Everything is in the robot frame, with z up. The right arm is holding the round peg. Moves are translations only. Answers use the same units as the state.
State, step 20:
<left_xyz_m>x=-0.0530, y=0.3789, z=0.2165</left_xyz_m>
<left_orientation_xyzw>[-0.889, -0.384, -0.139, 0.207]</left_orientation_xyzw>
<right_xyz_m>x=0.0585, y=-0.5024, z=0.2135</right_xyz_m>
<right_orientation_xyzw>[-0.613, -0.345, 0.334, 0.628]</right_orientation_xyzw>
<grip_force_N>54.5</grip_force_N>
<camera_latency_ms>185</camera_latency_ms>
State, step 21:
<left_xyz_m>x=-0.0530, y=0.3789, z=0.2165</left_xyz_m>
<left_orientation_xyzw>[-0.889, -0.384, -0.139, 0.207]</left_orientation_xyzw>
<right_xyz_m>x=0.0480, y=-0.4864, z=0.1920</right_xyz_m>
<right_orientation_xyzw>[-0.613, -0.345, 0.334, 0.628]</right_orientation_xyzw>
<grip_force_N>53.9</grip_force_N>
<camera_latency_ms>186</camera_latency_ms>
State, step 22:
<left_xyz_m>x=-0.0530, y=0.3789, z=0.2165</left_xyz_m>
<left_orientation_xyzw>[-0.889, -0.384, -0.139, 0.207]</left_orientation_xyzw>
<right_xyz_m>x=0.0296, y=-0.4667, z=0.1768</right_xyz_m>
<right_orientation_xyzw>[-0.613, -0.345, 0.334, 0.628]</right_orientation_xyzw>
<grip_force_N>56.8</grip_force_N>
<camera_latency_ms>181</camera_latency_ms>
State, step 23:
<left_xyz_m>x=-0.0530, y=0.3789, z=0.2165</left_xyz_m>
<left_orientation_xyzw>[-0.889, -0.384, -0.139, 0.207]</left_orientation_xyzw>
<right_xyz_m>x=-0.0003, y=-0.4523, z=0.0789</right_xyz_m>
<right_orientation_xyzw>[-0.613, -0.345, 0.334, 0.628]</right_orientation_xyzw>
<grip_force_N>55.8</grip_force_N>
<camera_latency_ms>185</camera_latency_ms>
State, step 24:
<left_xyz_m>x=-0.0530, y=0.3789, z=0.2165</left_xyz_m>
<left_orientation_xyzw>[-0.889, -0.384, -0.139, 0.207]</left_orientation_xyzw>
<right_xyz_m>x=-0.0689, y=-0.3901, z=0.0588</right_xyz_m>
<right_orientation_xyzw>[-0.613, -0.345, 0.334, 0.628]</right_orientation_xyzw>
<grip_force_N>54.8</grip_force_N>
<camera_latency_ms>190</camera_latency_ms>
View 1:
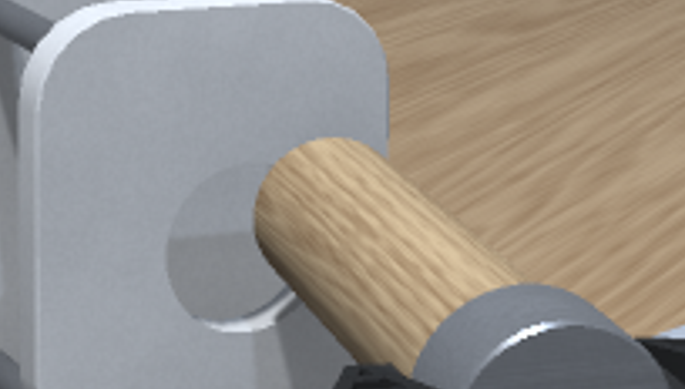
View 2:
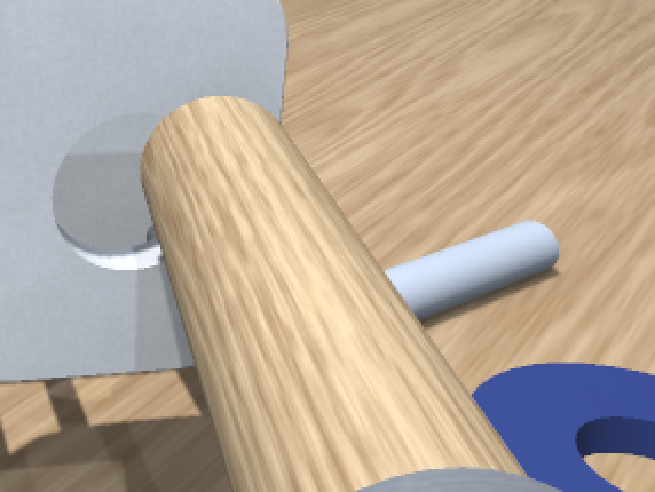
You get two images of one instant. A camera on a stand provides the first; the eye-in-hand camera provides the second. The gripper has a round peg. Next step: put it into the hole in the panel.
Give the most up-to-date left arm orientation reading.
[-0.889, -0.384, -0.139, 0.207]
